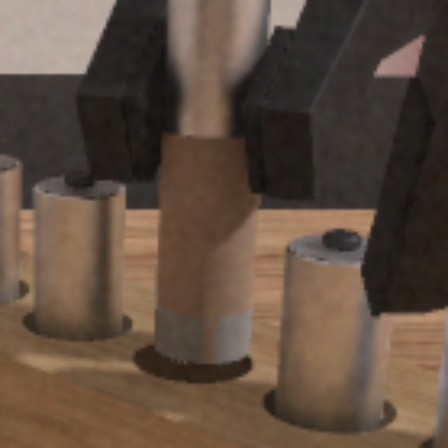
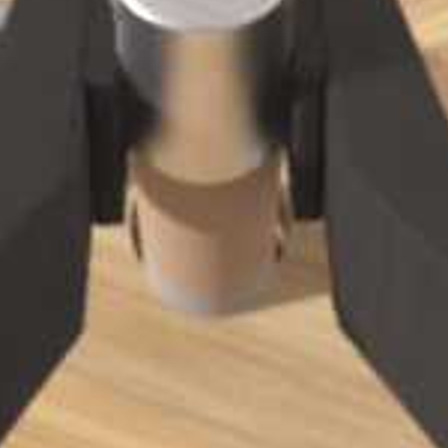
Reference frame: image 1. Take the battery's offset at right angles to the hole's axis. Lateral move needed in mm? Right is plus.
-0.9 mm
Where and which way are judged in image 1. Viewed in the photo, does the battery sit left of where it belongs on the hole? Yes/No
No
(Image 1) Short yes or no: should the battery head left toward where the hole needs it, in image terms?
Yes
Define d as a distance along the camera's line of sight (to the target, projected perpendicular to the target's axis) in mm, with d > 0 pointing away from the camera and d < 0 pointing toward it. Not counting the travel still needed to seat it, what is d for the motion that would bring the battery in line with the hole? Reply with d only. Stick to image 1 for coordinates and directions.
-3.0
